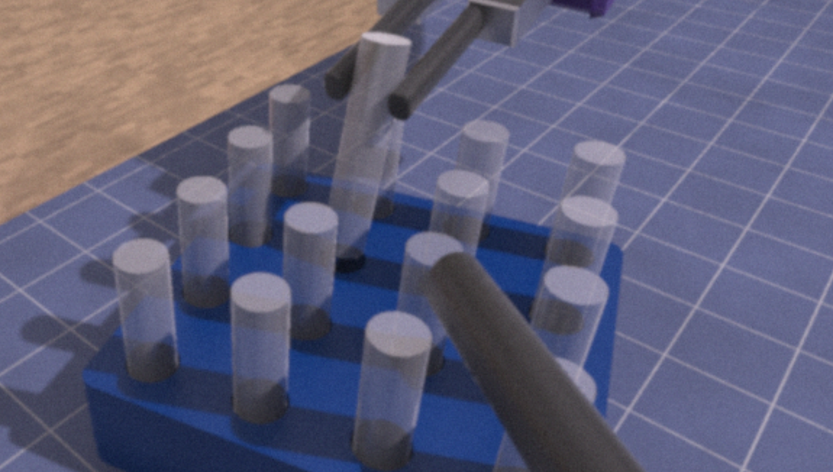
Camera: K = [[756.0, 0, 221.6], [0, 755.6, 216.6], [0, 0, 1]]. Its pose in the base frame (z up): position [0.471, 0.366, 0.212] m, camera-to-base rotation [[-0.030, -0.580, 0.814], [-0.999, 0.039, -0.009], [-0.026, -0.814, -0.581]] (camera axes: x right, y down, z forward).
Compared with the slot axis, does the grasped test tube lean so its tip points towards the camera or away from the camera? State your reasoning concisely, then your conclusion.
If it were straight, the grasped test tube would be seen about 52° from end-on
It's seen about 63° from end-on
Its top leans 63 - 52 = 11° away from the camera, so its tip points towards the camera
Final answer: Towards

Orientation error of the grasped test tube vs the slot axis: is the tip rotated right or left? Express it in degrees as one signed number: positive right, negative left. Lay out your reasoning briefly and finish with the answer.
Tip at (341, 249)
50 mm back along its center line: (369, 119)
If it were straight, that would be at (351, 128)
The difference has a component of 16.7 px right
At about 3.07 px/mm, that's 16.7 / 3.07 = 5.4 mm
Its top leans asin(5.4 / 50) = 6° that way, so its tip points left
Final answer: -6

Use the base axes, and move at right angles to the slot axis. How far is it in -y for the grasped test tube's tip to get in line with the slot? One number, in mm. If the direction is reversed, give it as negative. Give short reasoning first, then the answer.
Move right ≈ 0.5 mm, along [-0.21, -0.98, 0.00]
Move away from the camera ≈ -0.3 mm, along [0.98, -0.21, 0.00]
y: 0.5 × -0.98 + -0.3 × -0.21 = -0.4 mm
Final answer: 0.4

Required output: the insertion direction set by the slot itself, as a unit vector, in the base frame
[0.00, 0.00, -1.00]

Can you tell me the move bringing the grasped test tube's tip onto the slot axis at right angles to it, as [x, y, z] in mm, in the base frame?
[-0.4, -0.4, 0.0]

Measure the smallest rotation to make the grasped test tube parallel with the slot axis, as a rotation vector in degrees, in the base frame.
[-8, -9, 0]

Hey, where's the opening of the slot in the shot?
(342, 258)

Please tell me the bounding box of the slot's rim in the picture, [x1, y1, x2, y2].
[318, 243, 366, 273]

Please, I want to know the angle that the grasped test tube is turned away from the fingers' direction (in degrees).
65

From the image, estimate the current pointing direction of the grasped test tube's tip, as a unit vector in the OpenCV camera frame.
[-0.11, 0.89, 0.44]

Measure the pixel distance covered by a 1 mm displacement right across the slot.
2.8

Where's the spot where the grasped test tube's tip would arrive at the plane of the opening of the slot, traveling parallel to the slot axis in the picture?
(341, 257)

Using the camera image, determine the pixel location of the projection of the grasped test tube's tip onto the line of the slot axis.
(343, 250)
